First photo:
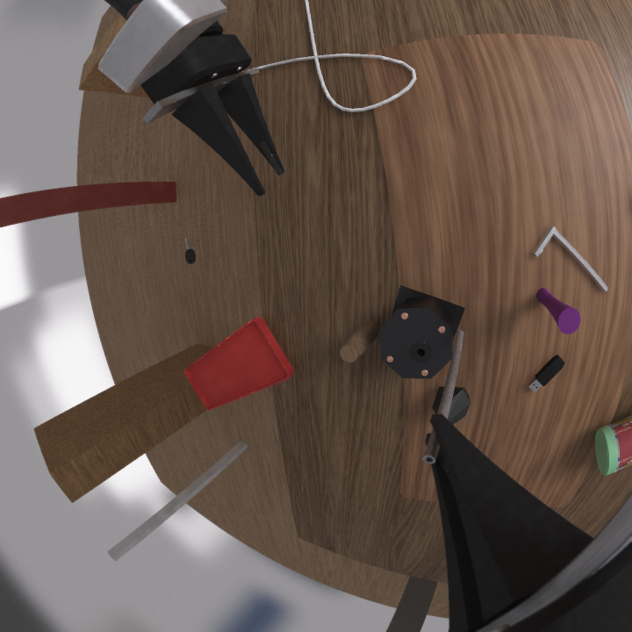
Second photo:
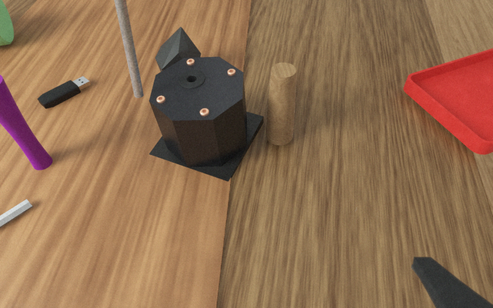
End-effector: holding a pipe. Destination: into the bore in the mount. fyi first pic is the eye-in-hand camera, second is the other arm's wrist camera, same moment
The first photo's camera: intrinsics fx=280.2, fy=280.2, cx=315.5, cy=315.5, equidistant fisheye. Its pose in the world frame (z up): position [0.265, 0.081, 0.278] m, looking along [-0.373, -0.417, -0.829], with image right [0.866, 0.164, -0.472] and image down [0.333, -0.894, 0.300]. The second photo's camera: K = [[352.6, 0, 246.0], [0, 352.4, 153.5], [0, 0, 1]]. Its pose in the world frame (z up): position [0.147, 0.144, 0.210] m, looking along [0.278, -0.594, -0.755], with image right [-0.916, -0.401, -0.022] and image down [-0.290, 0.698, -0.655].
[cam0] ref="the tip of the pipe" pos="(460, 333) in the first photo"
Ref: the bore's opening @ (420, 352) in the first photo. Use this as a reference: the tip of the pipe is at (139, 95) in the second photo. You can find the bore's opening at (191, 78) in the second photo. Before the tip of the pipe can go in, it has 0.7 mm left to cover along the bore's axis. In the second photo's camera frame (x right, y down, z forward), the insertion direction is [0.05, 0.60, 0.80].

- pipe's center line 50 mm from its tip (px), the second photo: (125, 24)
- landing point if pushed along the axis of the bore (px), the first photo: (460, 333)
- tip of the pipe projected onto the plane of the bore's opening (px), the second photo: (139, 96)
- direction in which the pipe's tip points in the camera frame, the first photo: [0.51, -0.38, 0.77]
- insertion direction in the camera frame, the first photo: [0.46, -0.23, 0.86]

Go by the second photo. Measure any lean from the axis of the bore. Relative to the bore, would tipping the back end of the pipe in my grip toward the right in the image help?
No

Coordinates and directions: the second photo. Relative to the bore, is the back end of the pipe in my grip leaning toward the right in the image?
Yes

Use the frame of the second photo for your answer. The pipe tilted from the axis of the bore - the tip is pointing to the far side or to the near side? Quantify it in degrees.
near side, 7°

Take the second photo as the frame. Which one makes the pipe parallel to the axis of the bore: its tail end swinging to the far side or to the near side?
near side

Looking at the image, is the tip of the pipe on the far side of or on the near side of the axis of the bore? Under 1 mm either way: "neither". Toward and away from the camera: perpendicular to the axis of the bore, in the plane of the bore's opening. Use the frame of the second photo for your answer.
near side
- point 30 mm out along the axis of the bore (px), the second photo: (183, 42)
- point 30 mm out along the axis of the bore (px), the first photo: (416, 366)

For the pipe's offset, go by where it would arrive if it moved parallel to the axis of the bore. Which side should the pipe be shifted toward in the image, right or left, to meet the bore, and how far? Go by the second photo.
Right, 38 mm

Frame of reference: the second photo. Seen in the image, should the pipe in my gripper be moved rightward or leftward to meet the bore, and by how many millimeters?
Rightward, 38 mm
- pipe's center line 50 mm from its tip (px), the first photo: (454, 366)

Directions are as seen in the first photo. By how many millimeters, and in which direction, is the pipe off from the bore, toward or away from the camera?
22 mm toward the camera

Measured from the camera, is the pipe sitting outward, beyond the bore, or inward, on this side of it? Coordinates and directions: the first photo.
Inward
